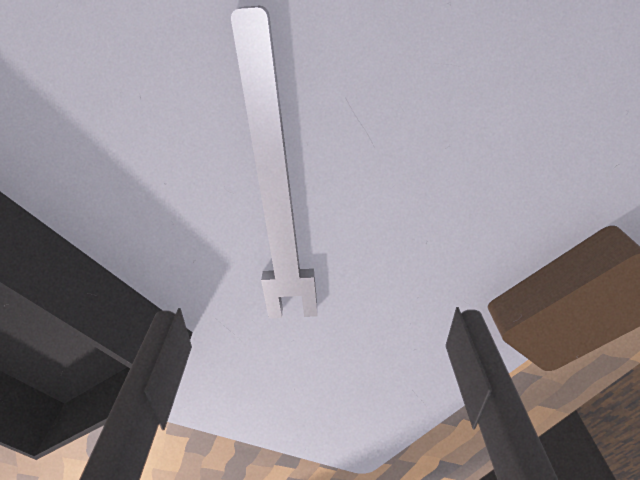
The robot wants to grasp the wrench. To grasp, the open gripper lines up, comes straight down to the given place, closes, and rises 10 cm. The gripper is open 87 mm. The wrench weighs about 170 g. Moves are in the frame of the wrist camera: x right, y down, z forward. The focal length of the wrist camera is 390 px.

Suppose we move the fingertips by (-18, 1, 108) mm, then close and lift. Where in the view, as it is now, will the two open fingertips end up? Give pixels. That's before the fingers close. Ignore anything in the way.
(217, 290) and (360, 289)

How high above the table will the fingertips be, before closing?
3 mm

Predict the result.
It's held firmly, and lifts cleanly.

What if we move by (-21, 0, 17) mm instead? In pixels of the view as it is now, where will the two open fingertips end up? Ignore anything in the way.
(144, 317) and (378, 317)

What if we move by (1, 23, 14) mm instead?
(203, 381) and (440, 380)

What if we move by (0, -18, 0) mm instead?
(186, 273) and (450, 272)

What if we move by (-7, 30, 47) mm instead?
(207, 370) and (399, 370)

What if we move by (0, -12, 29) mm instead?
(211, 281) and (426, 280)
